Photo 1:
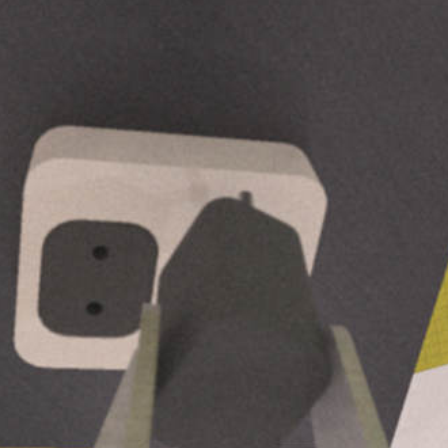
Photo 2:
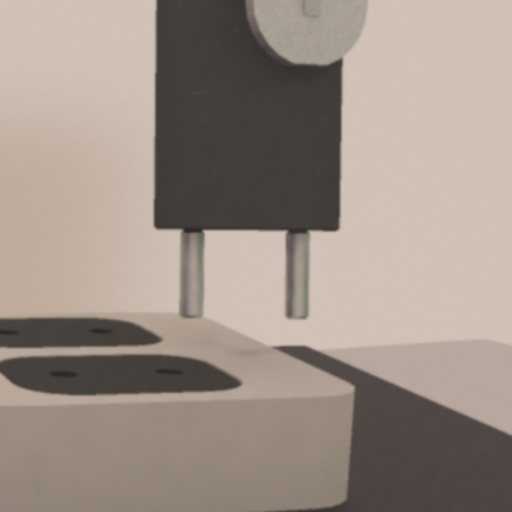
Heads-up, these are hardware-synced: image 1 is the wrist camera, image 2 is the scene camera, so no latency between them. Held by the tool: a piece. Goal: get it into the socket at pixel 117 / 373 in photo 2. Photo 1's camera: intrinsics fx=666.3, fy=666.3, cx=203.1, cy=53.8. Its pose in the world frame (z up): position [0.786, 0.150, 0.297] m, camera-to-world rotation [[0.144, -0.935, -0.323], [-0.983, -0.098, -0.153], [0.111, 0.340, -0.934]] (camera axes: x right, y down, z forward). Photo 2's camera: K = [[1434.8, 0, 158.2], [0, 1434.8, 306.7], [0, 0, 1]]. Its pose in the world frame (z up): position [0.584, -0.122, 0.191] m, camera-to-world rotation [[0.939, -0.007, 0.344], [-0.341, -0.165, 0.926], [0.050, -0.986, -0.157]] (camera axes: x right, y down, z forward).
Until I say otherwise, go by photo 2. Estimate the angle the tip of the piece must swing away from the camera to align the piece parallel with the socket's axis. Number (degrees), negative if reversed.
+6

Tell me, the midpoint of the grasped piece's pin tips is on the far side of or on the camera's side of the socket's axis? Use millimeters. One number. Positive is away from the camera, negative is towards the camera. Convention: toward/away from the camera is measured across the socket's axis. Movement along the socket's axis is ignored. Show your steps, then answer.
Photo 2: tip at (244, 318), socket at (117, 373)
Photo 1: tip at (226, 224), socket at (233, 287)
Let g be the gap along the axis, d the offset away from photo 2's camera, and s the offset to the right in photo 2
s ≈ 21.7 mm
In photo 2 it looks 10.9 mm out along the axis: 0.98 g + 0.2 d - 0.01 s = 10.9
In photo 1 it looks 1.9 mm across the axis (right is positive): -0.75 d + 0.66 s = 1.9
Solving: g = 8.0 mm, d = 16.6 mm
Answer: +16.6

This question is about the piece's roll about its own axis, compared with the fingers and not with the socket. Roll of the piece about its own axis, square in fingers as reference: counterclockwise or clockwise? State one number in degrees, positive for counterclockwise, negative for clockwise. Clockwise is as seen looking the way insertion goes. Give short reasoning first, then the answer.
Across its tip, its midline runs from (179, 317) to (308, 319)
Square in the fingers, that would run from (184, 319) to (301, 317)
So it's rolled about 21° clockwise
Answer: -21

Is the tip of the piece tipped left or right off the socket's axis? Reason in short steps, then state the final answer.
Tip at (244, 318)
50 mm back along its center line: (247, 39)
If it were straight, that would be at (261, 37)
The difference has a component of 12.0 px left
At about 5.65 px/mm, that's 12.0 / 5.65 = 2.1 mm
Its back end leans asin(2.1 / 50) = 2° that way, so its tip points right
Answer: Right

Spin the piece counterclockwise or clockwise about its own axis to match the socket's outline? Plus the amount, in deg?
21° counterclockwise
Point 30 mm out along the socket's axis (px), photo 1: (252, 368)
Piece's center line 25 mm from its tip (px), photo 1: (230, 286)
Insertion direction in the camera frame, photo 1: [-0.11, -0.34, 0.93]
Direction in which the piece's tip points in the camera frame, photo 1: [0.00, -0.33, 0.94]
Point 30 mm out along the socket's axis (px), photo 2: (125, 197)
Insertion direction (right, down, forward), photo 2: [-0.05, 0.99, 0.16]
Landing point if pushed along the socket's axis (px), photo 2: (241, 361)
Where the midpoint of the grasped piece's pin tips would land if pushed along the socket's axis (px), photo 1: (222, 207)

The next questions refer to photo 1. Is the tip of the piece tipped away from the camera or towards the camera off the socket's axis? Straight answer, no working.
Away
